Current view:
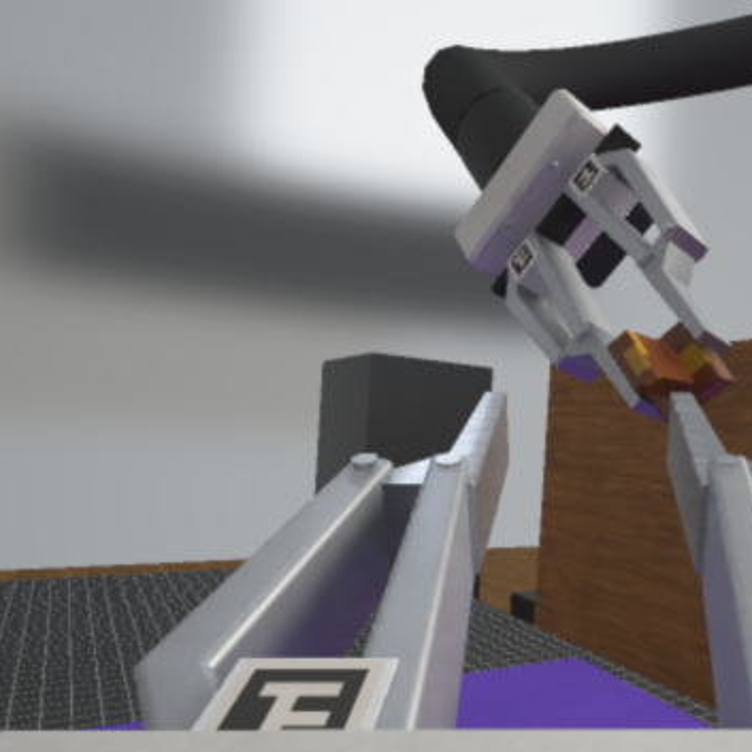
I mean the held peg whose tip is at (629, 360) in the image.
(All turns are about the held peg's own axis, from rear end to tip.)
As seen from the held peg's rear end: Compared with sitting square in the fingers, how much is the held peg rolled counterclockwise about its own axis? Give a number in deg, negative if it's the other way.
8

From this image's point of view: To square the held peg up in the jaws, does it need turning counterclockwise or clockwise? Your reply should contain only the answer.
Counterclockwise

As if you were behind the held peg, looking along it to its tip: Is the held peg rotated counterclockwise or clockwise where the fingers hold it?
Counterclockwise
